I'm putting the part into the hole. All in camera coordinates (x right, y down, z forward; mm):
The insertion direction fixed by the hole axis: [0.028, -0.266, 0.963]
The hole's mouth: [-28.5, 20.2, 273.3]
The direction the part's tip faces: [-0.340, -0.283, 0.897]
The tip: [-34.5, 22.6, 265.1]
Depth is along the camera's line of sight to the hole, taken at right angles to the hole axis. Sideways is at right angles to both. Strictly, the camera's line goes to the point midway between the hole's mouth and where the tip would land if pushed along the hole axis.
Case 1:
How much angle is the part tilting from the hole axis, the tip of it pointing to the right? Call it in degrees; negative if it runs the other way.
-21
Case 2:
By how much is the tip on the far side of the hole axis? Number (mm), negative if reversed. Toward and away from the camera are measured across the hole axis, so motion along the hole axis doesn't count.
2
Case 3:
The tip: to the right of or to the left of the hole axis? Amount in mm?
5 mm left
